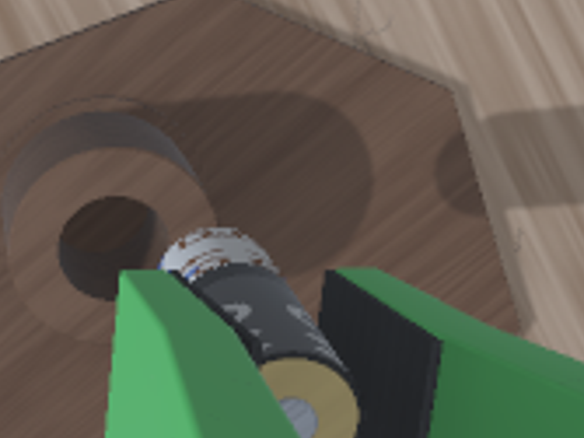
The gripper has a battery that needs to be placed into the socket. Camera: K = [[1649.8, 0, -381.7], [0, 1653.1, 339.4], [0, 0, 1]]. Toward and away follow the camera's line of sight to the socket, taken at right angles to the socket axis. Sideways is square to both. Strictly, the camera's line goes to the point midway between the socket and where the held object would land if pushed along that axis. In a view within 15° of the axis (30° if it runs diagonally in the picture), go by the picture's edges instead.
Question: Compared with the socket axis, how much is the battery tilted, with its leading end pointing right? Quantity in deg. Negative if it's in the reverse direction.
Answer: 0

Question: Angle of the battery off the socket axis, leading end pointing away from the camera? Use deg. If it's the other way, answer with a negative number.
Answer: 0
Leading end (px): (213, 280)
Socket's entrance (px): (113, 248)
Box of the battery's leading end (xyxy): [155, 226, 272, 333]
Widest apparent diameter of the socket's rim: 113 px
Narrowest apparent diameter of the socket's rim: 103 px
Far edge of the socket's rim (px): (135, 296)
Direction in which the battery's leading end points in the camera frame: [0.18, -0.31, 0.93]
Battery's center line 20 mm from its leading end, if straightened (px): (239, 328)
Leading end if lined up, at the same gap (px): (128, 288)
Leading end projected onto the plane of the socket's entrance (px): (191, 240)
